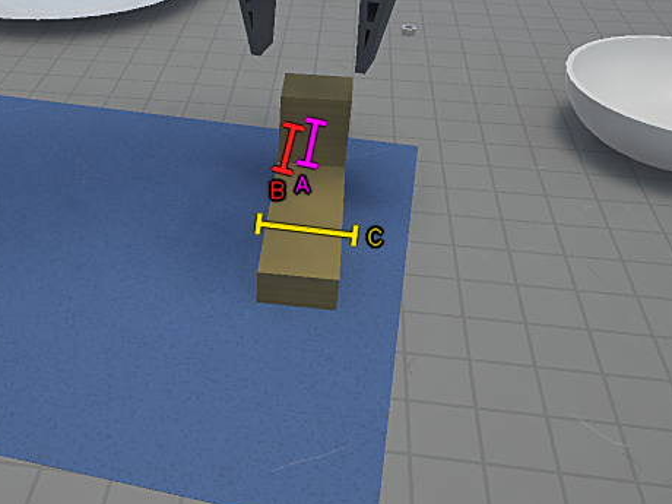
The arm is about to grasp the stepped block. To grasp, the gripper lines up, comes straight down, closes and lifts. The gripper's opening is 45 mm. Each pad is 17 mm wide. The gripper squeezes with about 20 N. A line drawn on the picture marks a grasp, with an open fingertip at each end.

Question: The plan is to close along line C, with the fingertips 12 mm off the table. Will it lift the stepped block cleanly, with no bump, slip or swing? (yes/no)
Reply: yes
